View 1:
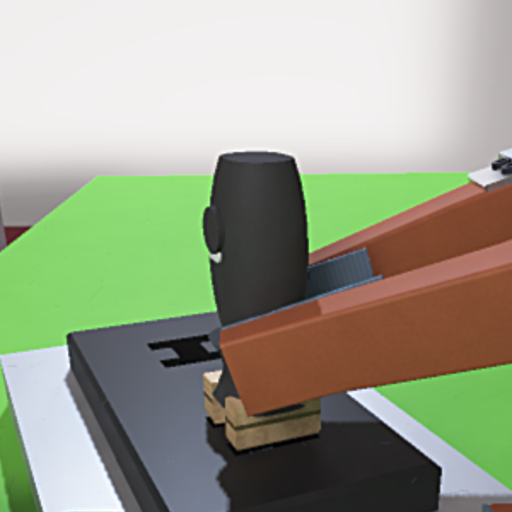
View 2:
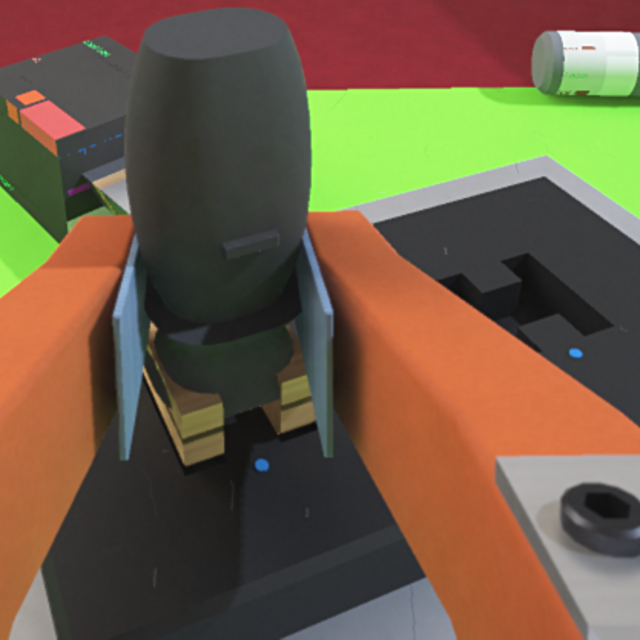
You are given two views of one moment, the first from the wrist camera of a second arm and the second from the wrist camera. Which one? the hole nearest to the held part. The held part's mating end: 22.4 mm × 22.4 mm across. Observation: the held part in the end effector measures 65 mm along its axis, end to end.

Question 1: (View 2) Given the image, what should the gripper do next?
It's lined up and straight, so push it straight in.
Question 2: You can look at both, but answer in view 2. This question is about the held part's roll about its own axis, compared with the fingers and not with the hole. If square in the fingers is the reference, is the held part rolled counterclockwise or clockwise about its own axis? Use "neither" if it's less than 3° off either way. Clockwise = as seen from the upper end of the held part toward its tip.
Counterclockwise
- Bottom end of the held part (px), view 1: (261, 423)
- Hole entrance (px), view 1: (261, 427)
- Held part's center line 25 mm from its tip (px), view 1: (259, 330)
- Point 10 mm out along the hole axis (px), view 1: (260, 391)
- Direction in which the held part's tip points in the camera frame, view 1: [0.01, 0.90, 0.43]
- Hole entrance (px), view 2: (225, 399)
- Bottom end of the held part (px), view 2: (224, 394)
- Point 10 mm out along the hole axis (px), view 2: (224, 354)
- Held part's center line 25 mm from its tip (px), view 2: (221, 274)
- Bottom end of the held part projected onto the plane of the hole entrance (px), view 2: (224, 399)
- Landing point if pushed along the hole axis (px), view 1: (261, 427)
